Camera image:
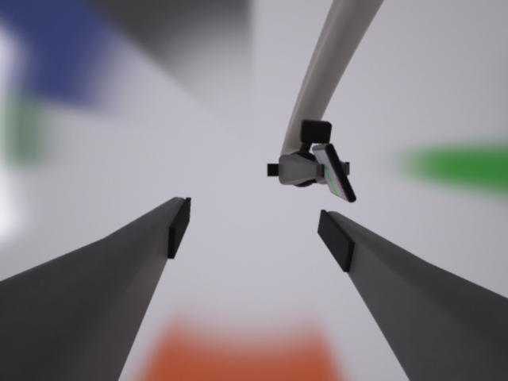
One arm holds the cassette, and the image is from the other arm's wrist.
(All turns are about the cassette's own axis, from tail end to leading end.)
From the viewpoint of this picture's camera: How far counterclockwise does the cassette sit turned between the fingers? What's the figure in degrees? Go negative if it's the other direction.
+24
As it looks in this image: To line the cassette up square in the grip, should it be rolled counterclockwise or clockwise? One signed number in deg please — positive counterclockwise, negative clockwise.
-24
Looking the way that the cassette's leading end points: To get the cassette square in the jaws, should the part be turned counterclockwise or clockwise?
Counterclockwise
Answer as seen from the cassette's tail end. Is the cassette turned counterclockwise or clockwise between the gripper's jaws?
Clockwise
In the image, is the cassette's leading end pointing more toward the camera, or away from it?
Toward
